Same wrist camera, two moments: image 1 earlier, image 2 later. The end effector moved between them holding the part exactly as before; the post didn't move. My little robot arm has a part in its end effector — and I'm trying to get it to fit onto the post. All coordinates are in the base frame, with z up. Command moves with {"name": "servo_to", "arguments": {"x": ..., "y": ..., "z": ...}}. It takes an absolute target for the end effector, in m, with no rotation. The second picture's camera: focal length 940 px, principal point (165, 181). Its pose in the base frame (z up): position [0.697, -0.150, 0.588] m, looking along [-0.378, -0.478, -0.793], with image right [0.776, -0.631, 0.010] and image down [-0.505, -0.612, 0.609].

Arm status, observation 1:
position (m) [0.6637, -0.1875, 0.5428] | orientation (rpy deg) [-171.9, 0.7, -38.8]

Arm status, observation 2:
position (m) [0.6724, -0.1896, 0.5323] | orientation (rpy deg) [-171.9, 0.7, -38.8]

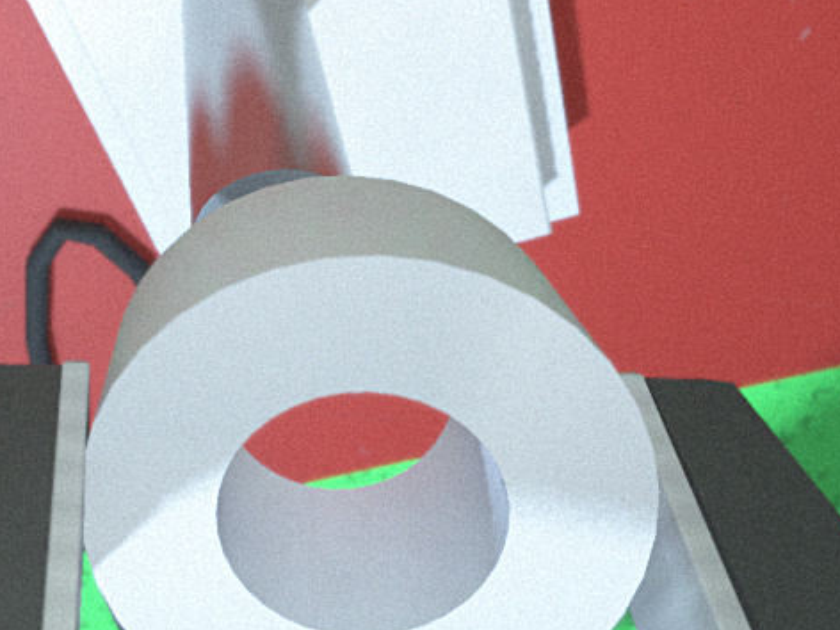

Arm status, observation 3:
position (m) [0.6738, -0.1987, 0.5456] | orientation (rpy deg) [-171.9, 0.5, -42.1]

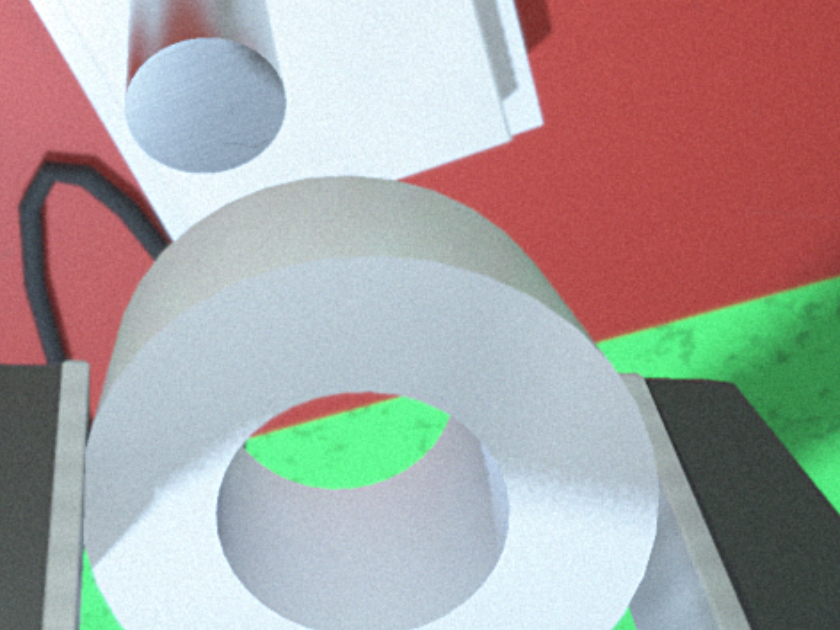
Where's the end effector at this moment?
[0.6738, -0.1987, 0.5456]
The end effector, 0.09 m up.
{"name": "servo_to", "arguments": {"x": 0.6738, "y": -0.1987, "z": 0.6356}}
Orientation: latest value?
[-171.9, 0.5, -42.1]
